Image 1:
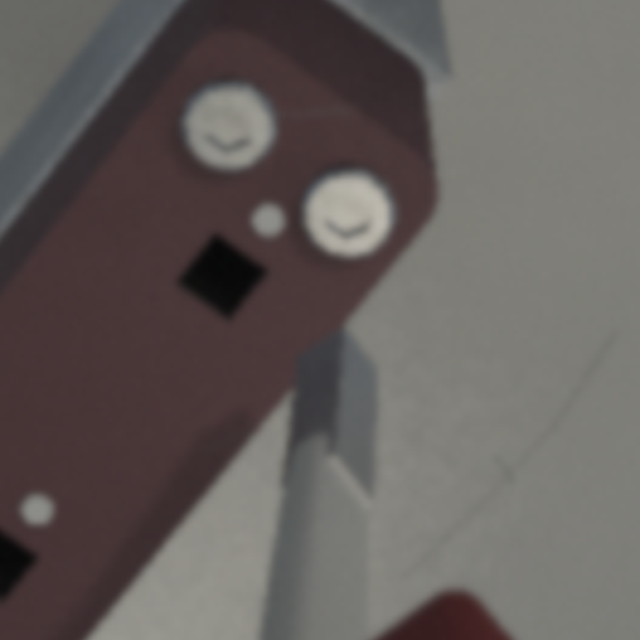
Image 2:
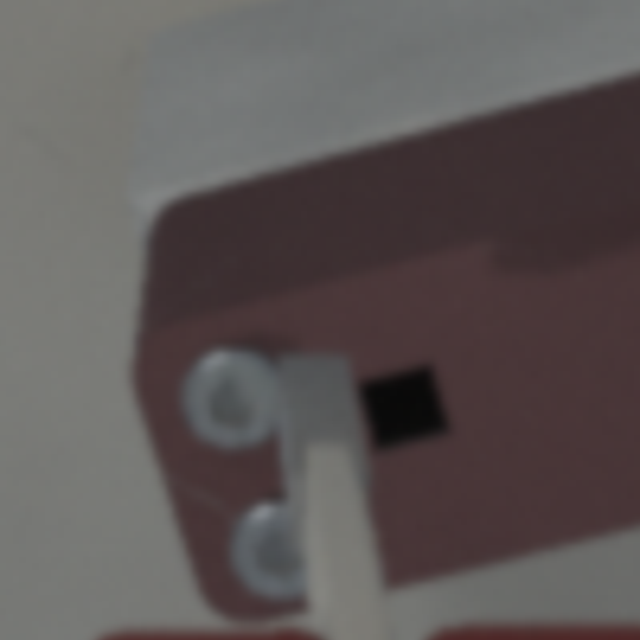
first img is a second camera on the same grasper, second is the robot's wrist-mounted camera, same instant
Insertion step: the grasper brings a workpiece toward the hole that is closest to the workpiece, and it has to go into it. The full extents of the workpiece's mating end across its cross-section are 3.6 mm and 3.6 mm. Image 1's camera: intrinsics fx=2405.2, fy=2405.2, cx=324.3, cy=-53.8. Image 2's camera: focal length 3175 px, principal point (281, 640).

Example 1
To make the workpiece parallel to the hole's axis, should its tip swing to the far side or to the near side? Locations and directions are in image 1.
far side
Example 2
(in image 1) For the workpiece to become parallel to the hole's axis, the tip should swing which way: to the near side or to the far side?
far side
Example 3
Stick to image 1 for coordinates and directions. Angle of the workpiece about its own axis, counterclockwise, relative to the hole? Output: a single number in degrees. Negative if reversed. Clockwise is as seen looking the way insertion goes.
-16.8
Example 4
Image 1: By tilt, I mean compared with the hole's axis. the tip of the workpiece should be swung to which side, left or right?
left
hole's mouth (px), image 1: (222, 277)
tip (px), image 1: (338, 361)
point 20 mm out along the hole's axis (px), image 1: (205, 403)
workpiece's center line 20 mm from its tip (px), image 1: (325, 524)
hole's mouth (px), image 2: (403, 408)
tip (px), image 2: (311, 385)
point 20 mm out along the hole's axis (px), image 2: (416, 554)
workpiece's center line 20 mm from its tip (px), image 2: (335, 536)
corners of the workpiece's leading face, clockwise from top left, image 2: (278, 353), (346, 353), (344, 417), (277, 417)
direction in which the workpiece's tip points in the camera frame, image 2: [-0.05, -0.43, 0.90]
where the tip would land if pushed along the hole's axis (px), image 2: (310, 314)
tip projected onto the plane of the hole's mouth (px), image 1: (338, 296)
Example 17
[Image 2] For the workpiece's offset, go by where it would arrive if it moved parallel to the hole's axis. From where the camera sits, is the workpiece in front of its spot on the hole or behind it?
in front
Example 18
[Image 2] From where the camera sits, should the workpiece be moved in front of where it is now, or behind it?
behind
